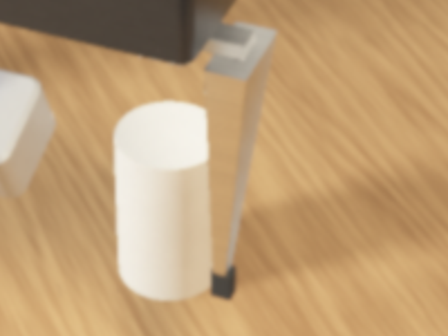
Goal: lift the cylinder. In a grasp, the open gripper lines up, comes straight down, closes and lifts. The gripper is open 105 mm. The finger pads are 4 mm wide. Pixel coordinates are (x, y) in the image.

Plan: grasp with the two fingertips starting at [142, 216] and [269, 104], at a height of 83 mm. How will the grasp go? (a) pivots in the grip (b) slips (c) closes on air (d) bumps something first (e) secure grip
b
